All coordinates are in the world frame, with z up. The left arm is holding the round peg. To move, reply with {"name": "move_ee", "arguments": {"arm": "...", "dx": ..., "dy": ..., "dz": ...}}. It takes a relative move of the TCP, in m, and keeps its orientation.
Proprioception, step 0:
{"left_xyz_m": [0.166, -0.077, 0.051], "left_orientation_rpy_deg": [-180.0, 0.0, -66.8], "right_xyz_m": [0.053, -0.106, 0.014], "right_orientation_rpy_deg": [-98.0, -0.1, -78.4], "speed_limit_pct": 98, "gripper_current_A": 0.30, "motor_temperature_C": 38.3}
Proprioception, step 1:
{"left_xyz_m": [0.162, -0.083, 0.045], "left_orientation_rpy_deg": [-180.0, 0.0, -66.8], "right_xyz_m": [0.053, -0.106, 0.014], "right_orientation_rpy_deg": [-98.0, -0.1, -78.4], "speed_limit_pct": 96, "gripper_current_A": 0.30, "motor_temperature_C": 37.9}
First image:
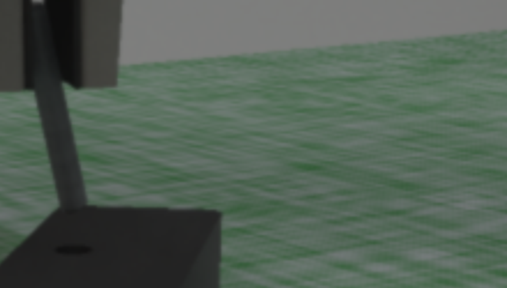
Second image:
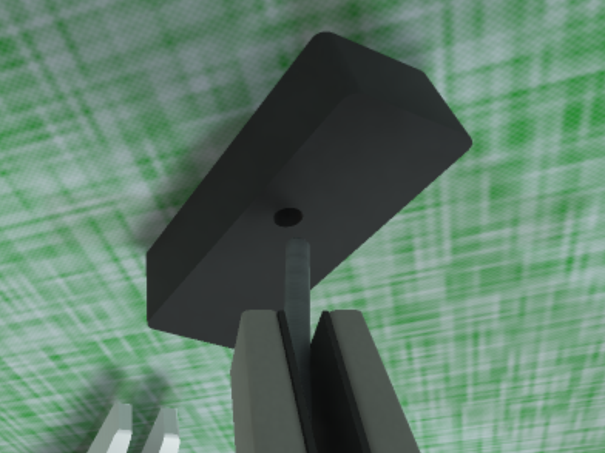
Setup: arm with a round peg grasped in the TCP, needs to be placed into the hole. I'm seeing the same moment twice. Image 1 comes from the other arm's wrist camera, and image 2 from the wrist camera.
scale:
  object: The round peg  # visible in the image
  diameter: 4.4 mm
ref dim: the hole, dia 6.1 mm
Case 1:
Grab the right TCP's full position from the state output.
[0.053, -0.106, 0.014]
